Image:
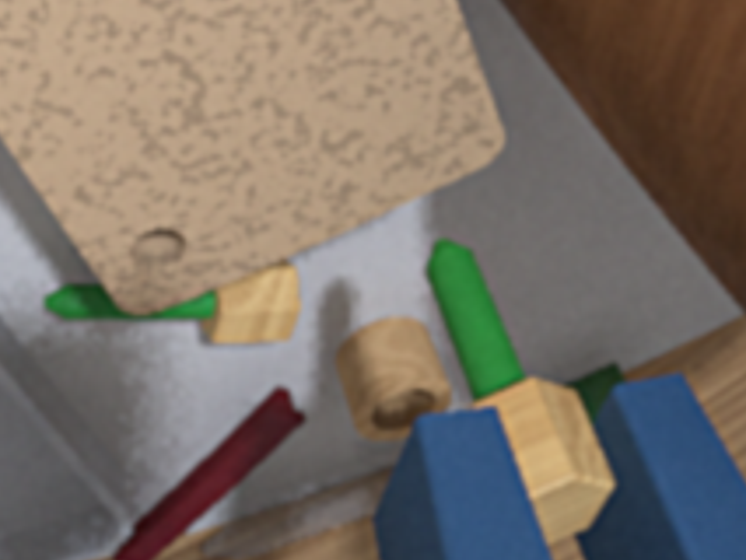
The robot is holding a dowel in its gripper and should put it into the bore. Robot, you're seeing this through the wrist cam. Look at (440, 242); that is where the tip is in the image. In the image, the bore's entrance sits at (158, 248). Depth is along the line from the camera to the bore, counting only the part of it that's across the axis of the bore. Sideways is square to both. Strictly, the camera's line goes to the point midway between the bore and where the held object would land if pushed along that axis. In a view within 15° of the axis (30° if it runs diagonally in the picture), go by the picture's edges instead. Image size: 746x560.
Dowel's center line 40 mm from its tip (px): (538, 489)
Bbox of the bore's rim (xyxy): [130, 228, 186, 268]
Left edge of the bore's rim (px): (131, 257)
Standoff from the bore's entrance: 5.3 mm
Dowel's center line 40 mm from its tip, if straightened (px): (543, 486)
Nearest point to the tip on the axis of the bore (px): (164, 278)
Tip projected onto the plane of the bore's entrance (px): (428, 215)
